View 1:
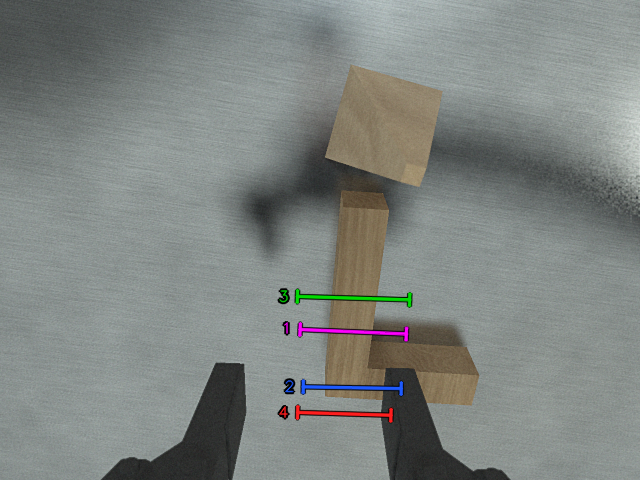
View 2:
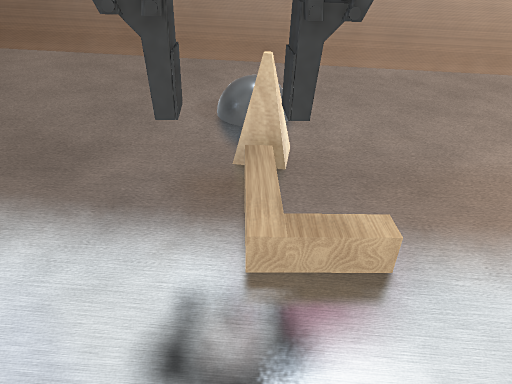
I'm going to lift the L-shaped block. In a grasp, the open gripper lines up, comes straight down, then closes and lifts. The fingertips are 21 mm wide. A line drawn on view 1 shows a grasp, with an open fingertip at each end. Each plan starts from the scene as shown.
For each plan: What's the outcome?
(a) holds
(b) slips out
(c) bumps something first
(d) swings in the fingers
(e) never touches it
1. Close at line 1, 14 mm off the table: a
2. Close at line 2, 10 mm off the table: c
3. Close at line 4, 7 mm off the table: e
